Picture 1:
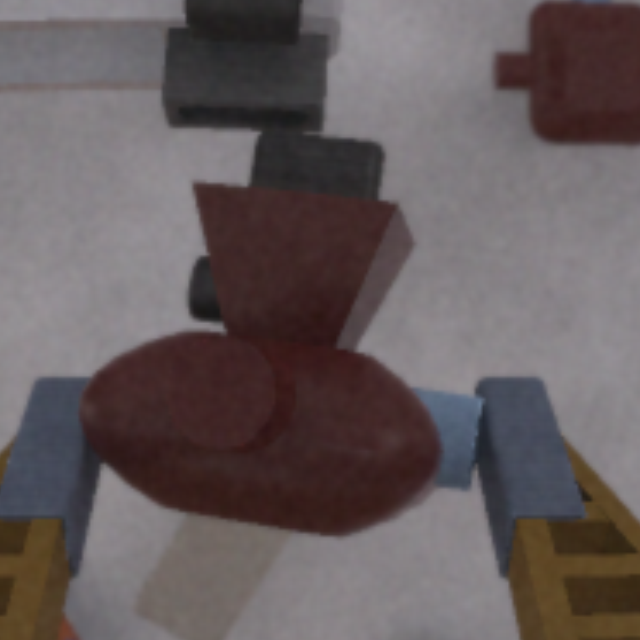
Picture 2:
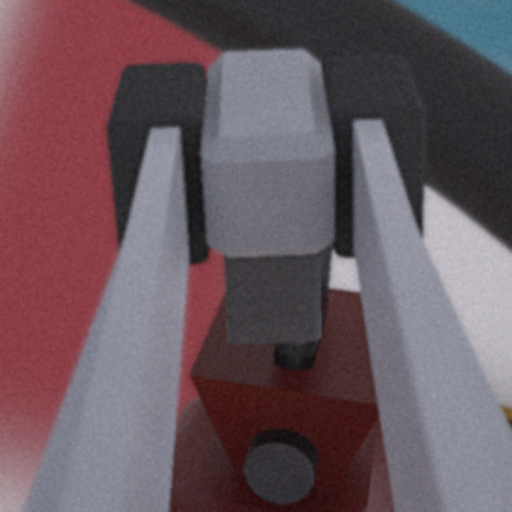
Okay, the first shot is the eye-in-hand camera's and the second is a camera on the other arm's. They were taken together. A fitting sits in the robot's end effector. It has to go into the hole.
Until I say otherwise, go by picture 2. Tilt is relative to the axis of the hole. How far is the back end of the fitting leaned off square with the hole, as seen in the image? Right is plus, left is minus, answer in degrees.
-6°
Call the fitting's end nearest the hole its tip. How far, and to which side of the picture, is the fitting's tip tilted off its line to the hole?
6° to the right
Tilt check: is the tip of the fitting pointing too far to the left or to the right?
right
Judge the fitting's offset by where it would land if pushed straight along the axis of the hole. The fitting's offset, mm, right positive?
4.1 mm
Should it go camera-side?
Yes.
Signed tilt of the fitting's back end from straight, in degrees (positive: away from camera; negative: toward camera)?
-6°
